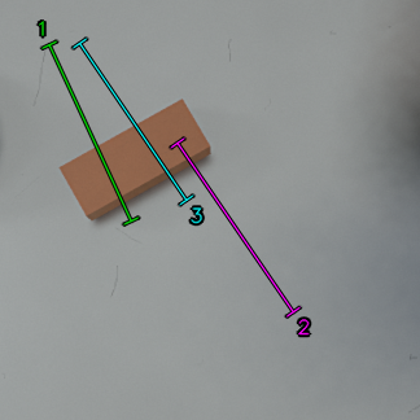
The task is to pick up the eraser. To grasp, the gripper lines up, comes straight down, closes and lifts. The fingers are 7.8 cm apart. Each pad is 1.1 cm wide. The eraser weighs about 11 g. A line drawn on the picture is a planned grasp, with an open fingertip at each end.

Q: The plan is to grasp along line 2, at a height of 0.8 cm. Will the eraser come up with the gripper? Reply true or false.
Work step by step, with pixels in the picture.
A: Open fingertips: [177, 143] and [293, 312]
Way in: a finger hits the eraser at [189, 130].
Answer: false
